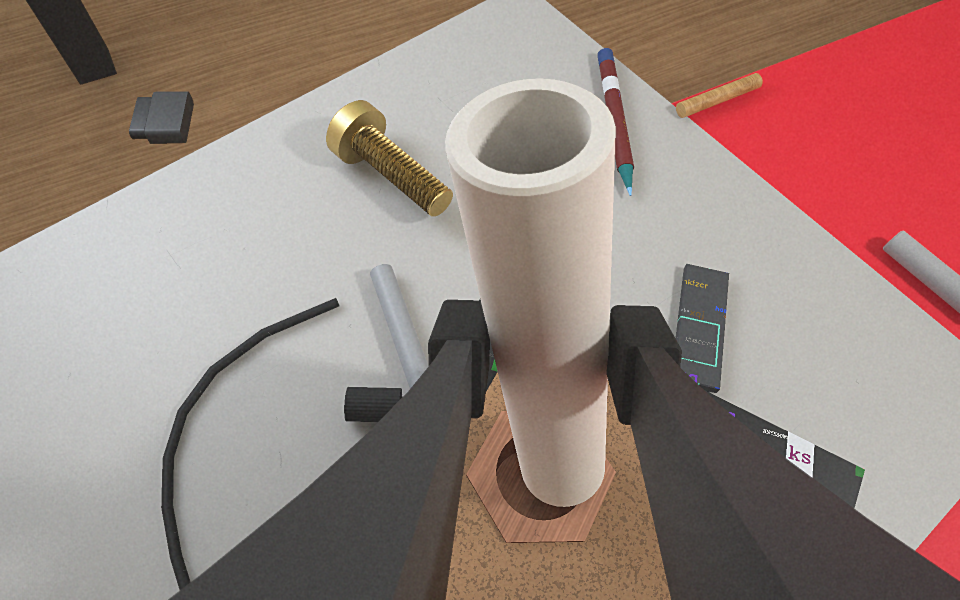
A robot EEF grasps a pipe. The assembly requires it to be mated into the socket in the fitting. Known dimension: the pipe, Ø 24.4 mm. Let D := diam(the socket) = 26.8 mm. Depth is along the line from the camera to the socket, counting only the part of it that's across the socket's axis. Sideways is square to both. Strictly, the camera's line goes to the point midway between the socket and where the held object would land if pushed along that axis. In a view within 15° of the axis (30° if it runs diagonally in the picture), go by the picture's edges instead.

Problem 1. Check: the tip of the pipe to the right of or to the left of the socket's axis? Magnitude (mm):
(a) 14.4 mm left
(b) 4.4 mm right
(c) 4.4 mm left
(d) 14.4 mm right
b
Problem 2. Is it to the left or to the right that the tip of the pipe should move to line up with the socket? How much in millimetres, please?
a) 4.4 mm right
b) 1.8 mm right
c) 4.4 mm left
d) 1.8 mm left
c
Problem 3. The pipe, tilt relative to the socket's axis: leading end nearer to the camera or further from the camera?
nearer
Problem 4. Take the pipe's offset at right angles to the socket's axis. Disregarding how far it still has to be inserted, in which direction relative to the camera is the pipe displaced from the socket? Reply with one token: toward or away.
away
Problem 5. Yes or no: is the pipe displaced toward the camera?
No
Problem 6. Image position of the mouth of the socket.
(541, 473)
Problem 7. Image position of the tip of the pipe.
(562, 465)
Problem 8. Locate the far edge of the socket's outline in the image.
(561, 434)
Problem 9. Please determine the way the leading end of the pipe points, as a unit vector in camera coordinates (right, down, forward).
[0.13, 0.58, 0.81]
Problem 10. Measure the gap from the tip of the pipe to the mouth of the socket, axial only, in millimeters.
2.7
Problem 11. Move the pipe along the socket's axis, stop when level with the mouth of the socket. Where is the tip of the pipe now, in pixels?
(561, 467)
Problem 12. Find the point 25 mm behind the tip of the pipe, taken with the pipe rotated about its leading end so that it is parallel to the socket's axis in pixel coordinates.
(576, 440)
